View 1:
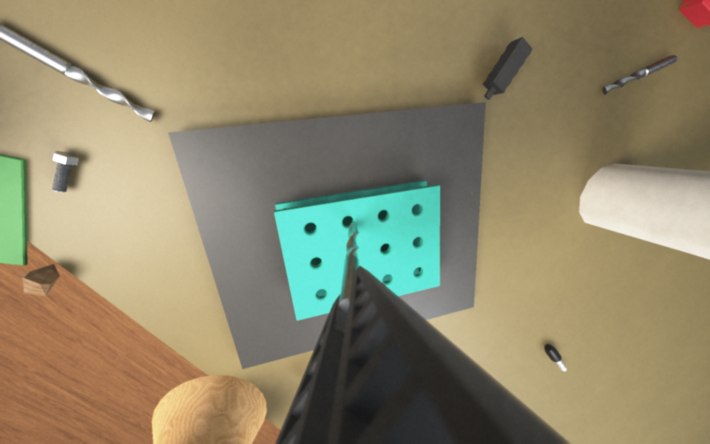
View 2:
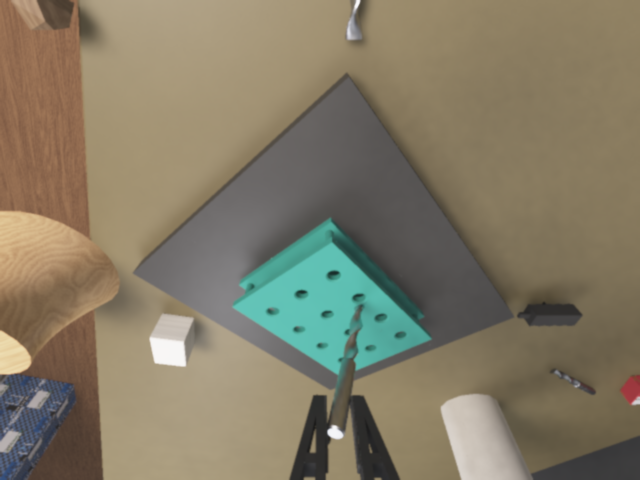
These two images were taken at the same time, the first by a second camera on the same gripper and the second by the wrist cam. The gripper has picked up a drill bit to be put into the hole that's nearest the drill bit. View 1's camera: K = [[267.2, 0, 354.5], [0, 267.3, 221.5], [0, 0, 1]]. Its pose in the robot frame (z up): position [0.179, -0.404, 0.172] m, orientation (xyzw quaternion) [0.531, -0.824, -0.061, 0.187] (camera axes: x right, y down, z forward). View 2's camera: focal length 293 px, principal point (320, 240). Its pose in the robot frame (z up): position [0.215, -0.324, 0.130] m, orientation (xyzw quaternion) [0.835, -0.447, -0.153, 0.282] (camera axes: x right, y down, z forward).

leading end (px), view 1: (354, 226)
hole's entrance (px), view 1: (348, 222)
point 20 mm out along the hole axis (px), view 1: (356, 232)
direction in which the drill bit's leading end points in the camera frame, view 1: [0.03, -0.41, 0.91]
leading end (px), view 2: (359, 307)
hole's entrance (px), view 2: (359, 298)
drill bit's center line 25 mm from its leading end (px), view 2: (353, 338)
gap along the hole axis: 3.3 mm
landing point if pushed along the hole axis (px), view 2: (359, 302)
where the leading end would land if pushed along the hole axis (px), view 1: (353, 224)

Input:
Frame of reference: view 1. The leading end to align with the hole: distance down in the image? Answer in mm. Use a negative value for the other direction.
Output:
-1.9

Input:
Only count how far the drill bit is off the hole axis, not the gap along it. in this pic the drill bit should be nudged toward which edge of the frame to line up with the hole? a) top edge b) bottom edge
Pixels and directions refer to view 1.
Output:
a

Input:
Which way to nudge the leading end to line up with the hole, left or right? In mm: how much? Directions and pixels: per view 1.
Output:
3.0 mm left

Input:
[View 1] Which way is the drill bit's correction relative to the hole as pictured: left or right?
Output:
Left

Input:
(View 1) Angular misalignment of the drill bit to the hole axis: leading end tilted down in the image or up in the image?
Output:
up

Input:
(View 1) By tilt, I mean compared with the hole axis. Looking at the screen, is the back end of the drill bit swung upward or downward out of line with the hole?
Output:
downward

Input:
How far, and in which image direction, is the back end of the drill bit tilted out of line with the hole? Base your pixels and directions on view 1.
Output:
15.6° to the left

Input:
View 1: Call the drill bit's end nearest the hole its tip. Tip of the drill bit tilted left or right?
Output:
Right

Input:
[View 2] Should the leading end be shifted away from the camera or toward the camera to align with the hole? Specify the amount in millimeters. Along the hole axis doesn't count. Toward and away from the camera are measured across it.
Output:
3.5 mm toward

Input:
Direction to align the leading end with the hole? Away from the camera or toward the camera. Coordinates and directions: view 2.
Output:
toward

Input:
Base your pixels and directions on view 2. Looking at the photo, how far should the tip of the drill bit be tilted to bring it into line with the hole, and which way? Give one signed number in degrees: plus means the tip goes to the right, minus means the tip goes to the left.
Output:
-12.0°

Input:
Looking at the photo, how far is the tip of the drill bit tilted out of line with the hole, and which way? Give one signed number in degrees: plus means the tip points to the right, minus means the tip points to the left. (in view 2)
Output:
12.0°

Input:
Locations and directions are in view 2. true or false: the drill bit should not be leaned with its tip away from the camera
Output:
true

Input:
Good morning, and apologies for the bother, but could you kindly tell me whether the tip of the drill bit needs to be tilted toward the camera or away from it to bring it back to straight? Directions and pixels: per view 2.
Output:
Toward
